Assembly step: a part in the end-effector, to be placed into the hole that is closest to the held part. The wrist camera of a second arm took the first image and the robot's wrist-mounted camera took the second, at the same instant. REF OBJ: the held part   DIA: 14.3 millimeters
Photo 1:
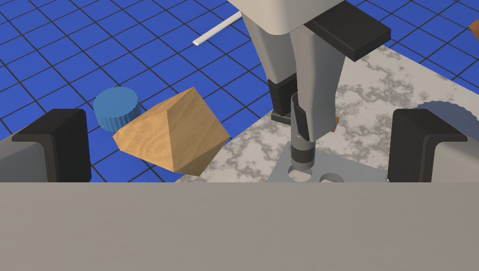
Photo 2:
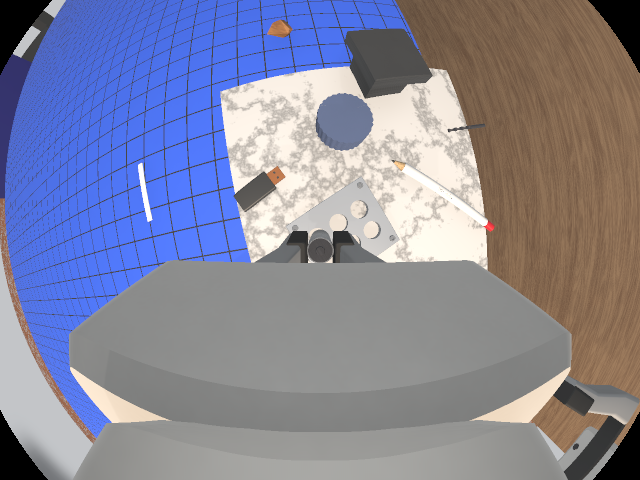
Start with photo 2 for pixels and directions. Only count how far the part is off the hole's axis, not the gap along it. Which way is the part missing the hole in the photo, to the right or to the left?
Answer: It's missing it to the right.

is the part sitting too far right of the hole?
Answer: yes

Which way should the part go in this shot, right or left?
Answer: It should go left.

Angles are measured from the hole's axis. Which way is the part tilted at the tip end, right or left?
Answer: Right

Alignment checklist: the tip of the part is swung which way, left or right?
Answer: right

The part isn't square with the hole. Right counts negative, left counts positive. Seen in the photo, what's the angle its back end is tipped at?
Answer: 4°
